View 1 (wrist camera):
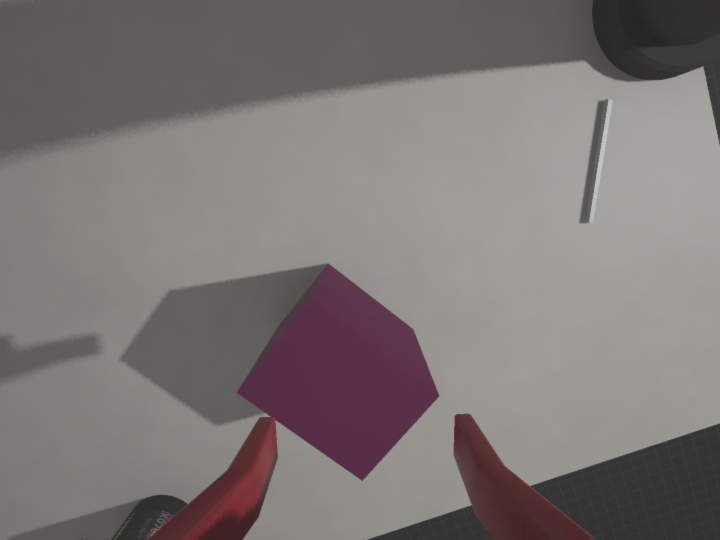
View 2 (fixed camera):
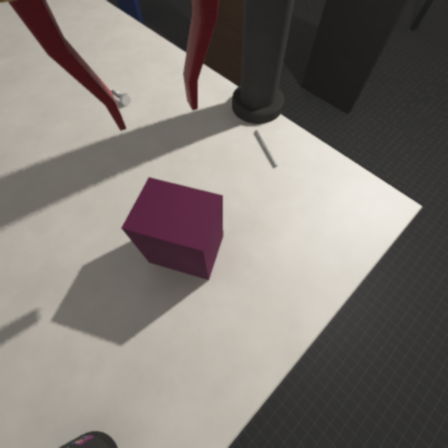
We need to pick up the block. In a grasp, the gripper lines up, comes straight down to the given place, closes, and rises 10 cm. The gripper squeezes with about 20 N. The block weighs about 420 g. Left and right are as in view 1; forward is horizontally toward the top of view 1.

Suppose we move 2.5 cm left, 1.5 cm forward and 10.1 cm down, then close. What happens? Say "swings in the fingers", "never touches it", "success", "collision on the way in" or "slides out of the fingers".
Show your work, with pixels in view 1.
Open fingertips: (268, 293) and (360, 291)
Their height above the table: 7.6 cm
Way in: clear.
The fingers overlap it by 2.1 cm from their tips.
They meet a corner or a slope.
That's too steep for friction to hold.
Answer: slides out of the fingers
